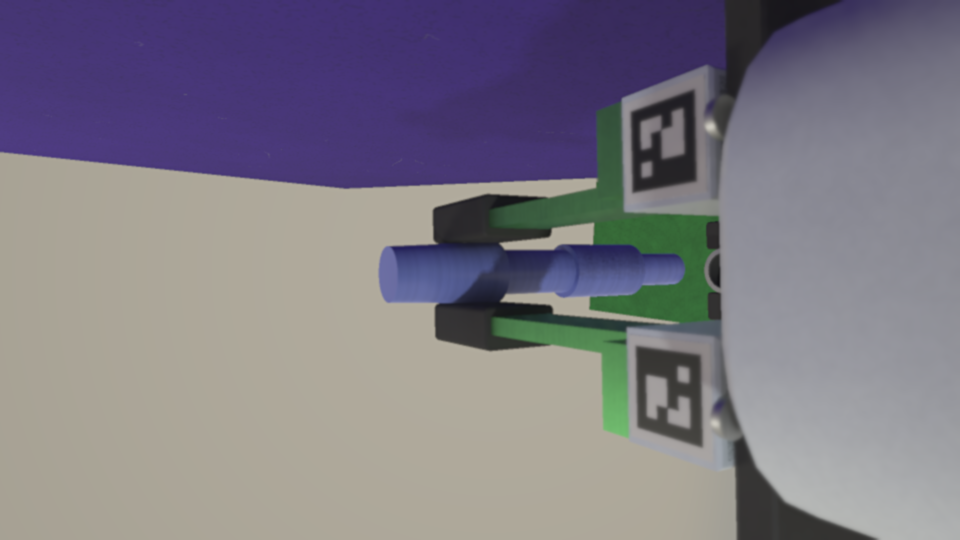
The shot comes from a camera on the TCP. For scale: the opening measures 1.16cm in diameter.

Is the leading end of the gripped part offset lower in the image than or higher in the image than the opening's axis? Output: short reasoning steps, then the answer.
Tip at [673, 268], opening at [723, 270]
Gap along the axis ≈ 21.7 mm
Pushed straight in, it lands at [716, 268]
Its miss has a component of 2.8 px toward the top of the picture
Scale that way ≈ 2.86 px/mm
Offset = 2.8 / 2.86 = 1.0 mm
Answer: Higher

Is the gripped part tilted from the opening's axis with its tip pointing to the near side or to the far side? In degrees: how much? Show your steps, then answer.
Tip at [673, 268]
50 mm back along its center line: [549, 271]
If it were straight, that would be at [554, 270]
The difference has a component of 5.3 px to the far side
At about 2.12 px/mm, that's 5.3 / 2.12 = 2.5 mm
Its rear end leans asin(2.5 / 50) = 3° that way, so its tip points to the near side
Answer: Near side, 3 deg

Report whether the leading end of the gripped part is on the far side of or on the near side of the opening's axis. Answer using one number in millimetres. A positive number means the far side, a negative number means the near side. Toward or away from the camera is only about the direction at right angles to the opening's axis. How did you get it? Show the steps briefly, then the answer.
Tip at [673, 268], opening at [723, 270]
Gap along the axis ≈ 21.7 mm
Pushed straight in, it lands at [716, 268]
Its miss has a component of 7.2 px to the far side
Scale that way ≈ 2.44 px/mm
Offset = 7.2 / 2.44 = 3.0 mm
Answer: 3.0

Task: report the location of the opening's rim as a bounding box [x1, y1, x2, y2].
[709, 254, 737, 287]

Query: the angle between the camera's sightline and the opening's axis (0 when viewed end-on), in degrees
37 deg

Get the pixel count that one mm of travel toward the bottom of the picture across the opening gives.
2.9

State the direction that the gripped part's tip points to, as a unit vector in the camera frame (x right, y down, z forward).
[0.87, -0.01, 0.49]

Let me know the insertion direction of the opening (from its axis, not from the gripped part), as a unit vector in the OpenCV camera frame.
[0.85, -0.01, 0.53]
